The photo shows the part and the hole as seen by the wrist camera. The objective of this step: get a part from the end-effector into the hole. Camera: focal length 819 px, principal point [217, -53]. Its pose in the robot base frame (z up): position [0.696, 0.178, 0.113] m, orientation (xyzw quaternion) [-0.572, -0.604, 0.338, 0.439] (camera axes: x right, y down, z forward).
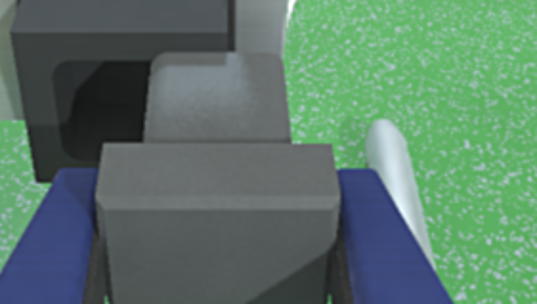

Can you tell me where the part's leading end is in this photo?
[217, 102]
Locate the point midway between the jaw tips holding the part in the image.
[217, 192]
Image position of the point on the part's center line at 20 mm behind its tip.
[217, 202]
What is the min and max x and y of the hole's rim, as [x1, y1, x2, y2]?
[49, 59, 194, 161]
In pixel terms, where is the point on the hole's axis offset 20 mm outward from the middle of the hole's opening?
[111, 212]
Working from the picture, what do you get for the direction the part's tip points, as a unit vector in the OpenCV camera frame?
[0.00, -0.53, 0.85]
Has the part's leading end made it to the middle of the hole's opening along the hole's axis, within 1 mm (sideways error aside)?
yes
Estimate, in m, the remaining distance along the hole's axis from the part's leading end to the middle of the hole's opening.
0.0002 m
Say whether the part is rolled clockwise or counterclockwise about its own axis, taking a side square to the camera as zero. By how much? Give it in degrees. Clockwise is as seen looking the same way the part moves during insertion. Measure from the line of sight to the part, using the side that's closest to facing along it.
0 degrees
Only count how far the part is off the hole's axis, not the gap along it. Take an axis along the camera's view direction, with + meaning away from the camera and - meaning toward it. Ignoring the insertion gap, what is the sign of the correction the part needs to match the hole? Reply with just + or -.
+
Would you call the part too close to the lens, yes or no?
Yes
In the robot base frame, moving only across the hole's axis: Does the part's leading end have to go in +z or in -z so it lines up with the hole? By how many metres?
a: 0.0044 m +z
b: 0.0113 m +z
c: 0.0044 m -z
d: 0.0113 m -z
c
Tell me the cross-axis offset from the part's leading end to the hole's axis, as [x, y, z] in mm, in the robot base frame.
[-1.0, -14.5, -4.4]
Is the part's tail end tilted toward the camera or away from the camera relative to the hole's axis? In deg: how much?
0 degrees
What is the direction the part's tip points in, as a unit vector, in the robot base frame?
[-0.99, 0.02, 0.15]
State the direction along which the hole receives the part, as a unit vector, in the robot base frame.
[-0.99, 0.02, 0.15]
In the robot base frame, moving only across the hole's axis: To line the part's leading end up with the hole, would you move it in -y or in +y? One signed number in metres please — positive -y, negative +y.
+0.0145
